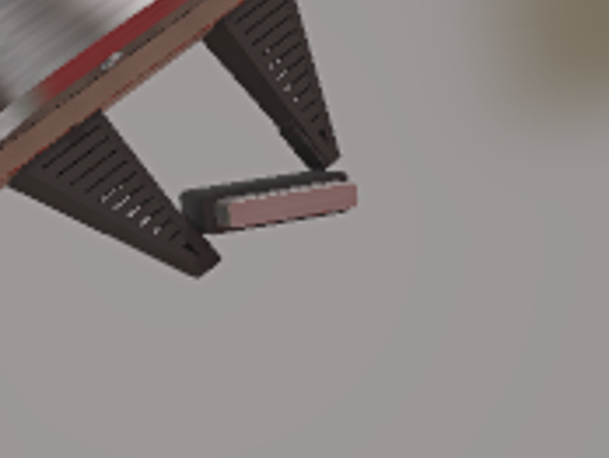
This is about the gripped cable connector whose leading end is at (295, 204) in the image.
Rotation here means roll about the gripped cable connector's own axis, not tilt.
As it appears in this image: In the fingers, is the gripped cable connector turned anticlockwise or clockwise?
clockwise
